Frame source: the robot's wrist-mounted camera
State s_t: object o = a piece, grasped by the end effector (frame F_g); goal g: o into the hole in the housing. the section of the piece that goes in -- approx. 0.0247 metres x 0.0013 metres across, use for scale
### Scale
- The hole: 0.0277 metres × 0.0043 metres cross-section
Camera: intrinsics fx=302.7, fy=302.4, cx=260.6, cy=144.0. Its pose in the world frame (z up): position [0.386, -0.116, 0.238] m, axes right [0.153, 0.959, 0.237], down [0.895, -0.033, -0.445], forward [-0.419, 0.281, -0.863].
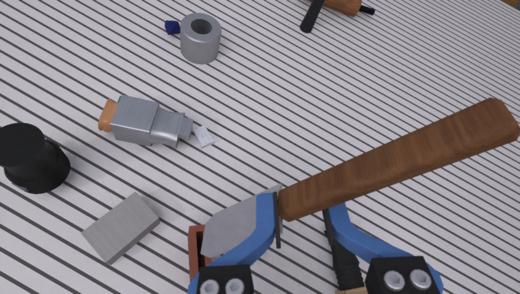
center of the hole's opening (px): x=200, y=254
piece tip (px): x=203, y=238
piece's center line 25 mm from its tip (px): x=234, y=225
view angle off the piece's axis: 40.5°
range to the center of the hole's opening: 20.3 cm
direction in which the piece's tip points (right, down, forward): [-0.73, 0.42, 0.54]
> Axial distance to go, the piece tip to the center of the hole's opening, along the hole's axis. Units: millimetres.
Hard to tell when looking along the axis: probably 13 to 34 mm. A look from the side would settle it.
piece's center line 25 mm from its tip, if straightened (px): x=207, y=229
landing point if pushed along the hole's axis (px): x=200, y=245
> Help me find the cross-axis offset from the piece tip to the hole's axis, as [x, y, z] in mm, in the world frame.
[5.0, 0.0, 0.0]
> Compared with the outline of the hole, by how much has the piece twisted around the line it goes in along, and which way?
Clockwise, 17.7°.
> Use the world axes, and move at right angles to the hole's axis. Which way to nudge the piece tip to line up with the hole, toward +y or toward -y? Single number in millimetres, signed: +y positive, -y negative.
0.0
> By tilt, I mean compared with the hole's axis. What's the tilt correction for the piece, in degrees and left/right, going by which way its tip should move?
33.3° right
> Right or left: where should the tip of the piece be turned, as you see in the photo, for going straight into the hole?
right
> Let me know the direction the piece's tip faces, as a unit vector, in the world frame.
[0.04, -0.56, -0.83]
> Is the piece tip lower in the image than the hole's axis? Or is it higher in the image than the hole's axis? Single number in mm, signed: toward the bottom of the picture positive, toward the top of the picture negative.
-5.0
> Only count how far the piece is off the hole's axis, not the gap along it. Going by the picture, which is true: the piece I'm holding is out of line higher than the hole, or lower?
higher
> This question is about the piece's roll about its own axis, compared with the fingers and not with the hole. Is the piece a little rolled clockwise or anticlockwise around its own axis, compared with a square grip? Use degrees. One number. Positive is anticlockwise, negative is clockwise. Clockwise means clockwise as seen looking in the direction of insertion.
-5.8
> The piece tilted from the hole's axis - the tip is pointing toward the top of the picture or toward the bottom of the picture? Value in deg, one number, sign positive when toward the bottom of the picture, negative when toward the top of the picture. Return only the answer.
7.2
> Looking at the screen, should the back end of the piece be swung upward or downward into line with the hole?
downward
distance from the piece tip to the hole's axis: 5.0 mm
